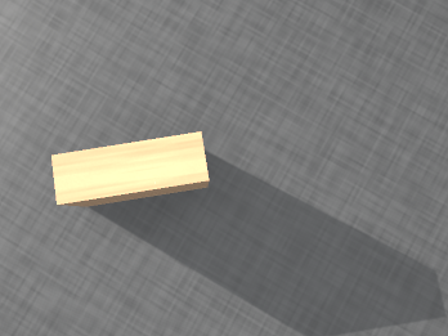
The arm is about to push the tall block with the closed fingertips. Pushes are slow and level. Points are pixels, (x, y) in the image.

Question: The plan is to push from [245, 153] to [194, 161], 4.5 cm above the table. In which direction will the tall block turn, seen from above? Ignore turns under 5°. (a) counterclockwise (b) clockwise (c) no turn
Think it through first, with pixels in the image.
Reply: In the image, it goes mostly left.
The center of mass is at [138, 173].
The push's line passes through the center of mass.
Pushing left, through the center of mass, slides it with almost no turn.
Answer: c
